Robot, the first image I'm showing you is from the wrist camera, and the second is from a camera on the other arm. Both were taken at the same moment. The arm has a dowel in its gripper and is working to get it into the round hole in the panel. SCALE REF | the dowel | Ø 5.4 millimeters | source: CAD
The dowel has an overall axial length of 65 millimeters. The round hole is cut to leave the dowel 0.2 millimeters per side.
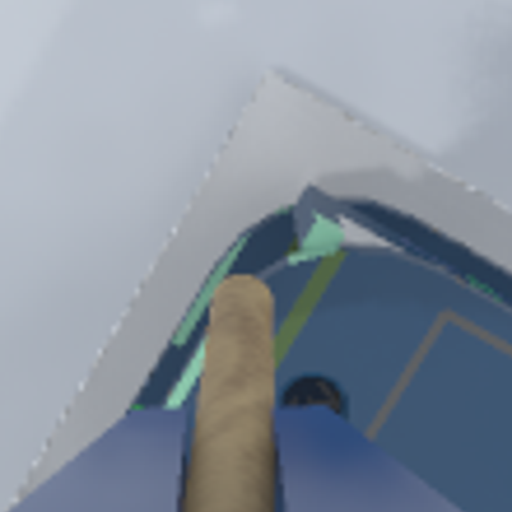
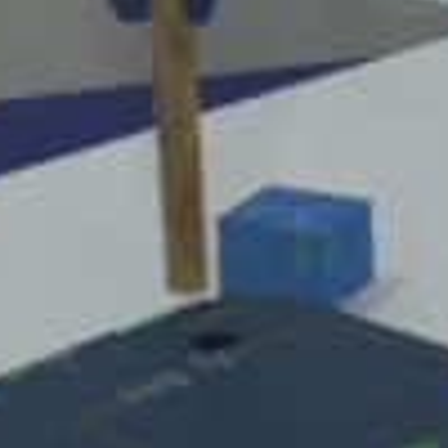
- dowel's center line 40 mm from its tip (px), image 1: (232, 456)
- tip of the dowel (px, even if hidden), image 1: (242, 302)
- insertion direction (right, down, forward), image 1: [-0.01, -0.14, 0.99]
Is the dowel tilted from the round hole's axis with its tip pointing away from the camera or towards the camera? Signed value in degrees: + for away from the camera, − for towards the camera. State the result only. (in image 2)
-2
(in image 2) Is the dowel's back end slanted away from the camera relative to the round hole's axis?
yes
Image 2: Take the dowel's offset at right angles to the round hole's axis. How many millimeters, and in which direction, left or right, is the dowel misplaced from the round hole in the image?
3 mm, left
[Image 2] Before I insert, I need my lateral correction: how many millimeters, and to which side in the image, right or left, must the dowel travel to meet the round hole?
3 mm, right
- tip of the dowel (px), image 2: (187, 288)
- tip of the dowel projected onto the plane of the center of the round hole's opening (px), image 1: (242, 296)
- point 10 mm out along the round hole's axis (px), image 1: (317, 449)
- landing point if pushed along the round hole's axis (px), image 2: (188, 303)
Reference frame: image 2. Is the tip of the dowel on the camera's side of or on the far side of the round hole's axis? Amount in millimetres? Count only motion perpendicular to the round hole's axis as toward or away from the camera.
far side, 12 mm
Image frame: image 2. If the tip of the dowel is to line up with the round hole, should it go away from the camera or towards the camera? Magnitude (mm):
towards, 12 mm
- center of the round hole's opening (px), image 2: (214, 338)
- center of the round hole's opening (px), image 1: (312, 408)
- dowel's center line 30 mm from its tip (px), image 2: (174, 58)
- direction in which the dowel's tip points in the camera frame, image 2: [0.05, 0.95, 0.31]
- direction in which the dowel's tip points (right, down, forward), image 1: [0.01, -0.11, 0.99]
